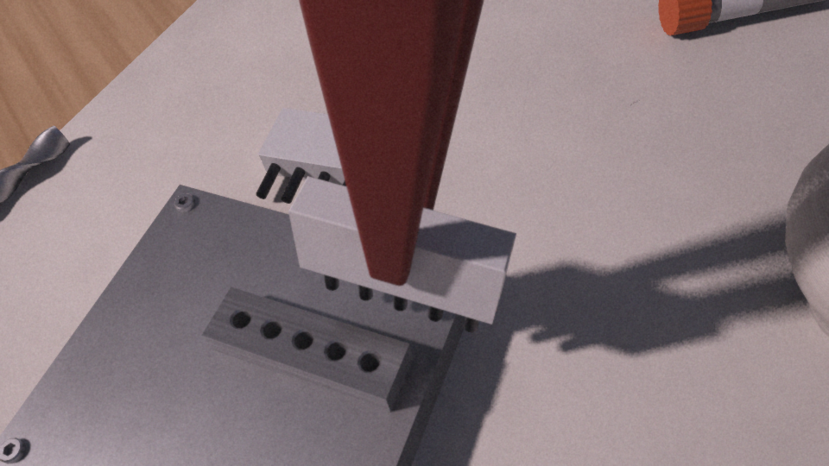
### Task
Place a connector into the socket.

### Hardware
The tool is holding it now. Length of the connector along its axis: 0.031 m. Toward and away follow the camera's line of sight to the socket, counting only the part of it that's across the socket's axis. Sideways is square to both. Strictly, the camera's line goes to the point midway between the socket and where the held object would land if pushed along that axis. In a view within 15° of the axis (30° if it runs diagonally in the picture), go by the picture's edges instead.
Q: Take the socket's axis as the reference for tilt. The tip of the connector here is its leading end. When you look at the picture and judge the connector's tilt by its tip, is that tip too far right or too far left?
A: The tip is too far left.

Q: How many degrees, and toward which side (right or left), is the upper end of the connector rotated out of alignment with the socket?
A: 7° to the right

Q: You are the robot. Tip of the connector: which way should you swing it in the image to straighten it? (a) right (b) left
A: a

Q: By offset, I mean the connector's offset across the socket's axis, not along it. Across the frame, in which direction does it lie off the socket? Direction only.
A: right

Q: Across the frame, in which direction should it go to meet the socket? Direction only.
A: left

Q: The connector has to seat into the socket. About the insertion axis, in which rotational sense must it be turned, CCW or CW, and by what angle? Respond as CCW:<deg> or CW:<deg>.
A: CW:3

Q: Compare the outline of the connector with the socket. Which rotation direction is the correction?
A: Clockwise

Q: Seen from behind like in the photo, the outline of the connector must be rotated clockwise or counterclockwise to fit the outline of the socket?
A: clockwise
